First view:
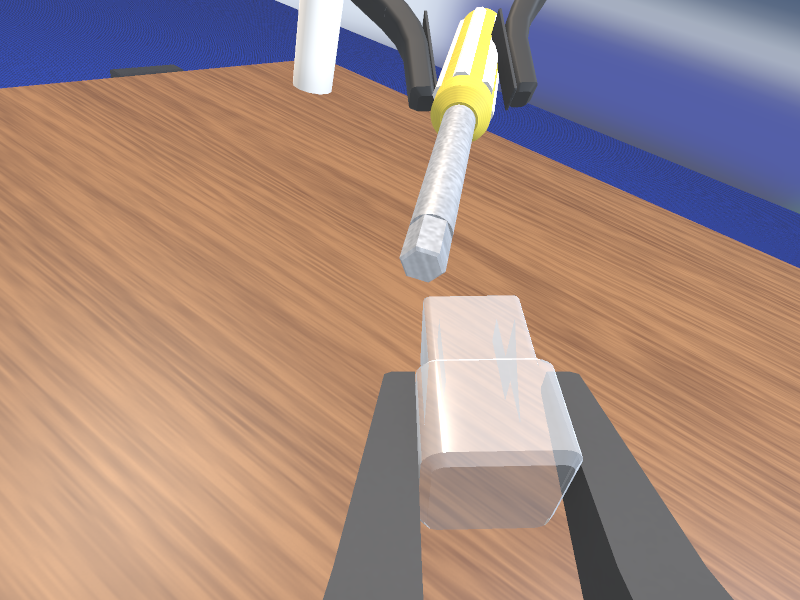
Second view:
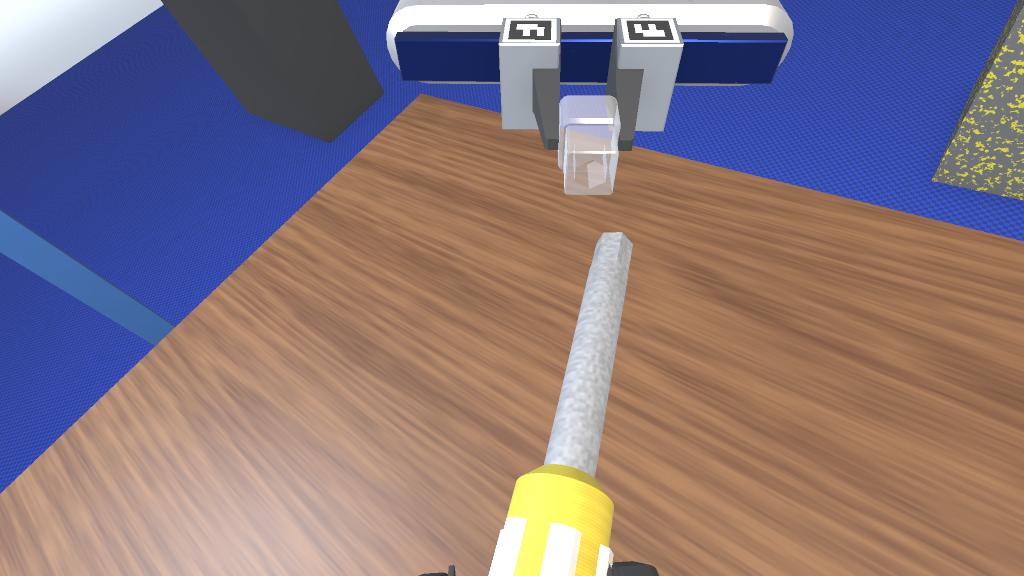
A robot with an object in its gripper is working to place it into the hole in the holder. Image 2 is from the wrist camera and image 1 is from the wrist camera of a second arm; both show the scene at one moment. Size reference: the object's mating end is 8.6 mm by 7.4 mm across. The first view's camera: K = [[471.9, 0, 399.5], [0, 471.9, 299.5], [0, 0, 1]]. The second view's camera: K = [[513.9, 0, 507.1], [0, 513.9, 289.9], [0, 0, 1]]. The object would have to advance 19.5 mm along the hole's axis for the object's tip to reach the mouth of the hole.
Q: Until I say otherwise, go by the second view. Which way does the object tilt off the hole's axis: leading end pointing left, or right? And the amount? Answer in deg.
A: right, 12°
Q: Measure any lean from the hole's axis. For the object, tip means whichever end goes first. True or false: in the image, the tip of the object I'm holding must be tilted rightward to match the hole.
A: False
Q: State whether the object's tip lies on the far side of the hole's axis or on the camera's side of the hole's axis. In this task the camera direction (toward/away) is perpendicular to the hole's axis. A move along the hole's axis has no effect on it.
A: far side
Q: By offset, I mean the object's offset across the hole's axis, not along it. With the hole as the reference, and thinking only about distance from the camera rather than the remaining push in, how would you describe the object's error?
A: Further from the camera than the target
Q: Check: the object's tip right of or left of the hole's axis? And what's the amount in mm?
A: right, 4.1 mm
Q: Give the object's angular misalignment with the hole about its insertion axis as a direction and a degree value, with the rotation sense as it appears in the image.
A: clockwise 17 deg
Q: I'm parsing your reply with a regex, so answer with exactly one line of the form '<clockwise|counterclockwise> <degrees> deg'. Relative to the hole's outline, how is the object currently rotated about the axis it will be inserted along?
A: clockwise 17 deg
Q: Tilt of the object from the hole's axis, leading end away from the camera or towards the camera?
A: away
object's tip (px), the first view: (421, 266)
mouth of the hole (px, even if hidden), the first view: (466, 329)
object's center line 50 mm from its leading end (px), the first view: (455, 135)
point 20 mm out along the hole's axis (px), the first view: (452, 243)
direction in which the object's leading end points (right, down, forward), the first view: [-0.20, 0.70, -0.68]
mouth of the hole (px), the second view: (590, 174)
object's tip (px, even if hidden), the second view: (614, 242)
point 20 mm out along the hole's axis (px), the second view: (595, 230)
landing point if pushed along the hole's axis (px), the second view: (608, 189)
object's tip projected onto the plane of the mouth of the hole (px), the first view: (429, 351)
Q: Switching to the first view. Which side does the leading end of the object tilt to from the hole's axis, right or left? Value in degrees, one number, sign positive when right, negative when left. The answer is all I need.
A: -13
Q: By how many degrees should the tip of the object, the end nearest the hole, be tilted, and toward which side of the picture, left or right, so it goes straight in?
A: 13° to the right
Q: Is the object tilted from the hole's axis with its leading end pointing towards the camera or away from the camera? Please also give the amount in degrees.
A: 0°
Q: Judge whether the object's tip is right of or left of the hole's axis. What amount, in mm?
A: left, 5.7 mm
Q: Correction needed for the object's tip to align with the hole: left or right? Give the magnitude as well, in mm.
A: right, 5.7 mm
